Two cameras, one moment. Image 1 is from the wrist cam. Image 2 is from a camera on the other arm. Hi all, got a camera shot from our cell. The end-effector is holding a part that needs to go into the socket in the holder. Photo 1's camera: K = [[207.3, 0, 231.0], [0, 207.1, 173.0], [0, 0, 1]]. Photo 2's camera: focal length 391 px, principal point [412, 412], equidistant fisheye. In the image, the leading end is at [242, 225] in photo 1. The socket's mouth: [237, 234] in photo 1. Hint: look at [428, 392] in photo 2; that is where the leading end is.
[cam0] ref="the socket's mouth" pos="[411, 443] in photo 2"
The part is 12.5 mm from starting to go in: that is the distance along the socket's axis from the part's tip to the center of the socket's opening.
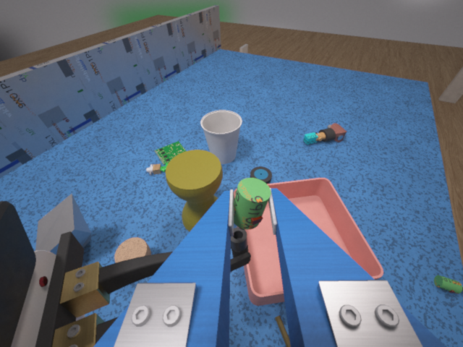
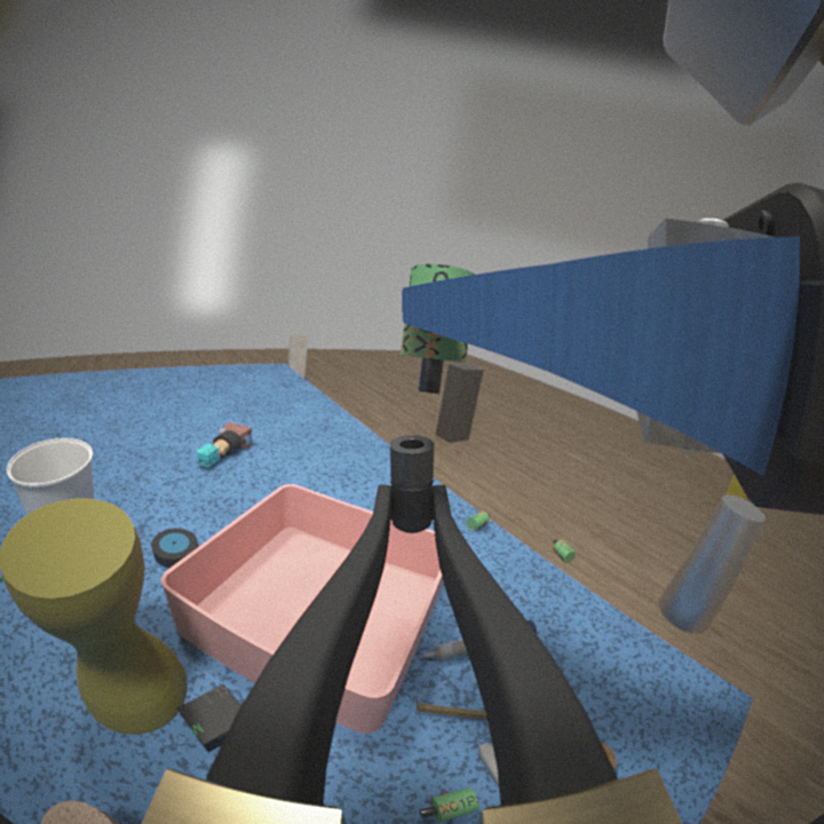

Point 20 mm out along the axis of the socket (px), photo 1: [235, 213]
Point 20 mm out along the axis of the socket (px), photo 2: [411, 363]
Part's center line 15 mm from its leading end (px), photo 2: [436, 330]
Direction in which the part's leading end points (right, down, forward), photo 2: [-0.12, 0.99, 0.12]
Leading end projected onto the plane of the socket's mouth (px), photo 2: [428, 440]
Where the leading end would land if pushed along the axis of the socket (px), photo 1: [244, 238]
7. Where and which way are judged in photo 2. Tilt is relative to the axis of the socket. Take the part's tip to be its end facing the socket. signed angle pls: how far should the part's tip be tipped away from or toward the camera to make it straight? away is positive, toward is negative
+13°
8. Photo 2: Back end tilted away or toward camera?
away
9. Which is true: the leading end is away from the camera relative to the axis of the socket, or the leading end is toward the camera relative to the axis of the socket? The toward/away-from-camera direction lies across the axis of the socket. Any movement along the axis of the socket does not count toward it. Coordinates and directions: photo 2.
Away
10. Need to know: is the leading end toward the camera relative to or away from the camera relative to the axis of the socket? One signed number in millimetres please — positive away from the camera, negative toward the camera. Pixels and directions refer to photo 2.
2
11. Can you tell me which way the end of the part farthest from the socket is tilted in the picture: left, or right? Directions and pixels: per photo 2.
Right
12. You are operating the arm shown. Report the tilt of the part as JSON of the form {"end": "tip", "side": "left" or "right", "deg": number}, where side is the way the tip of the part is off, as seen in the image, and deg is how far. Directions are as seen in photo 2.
{"end": "tip", "side": "left", "deg": 7}
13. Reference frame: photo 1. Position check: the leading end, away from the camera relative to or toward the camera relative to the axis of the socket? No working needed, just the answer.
Toward
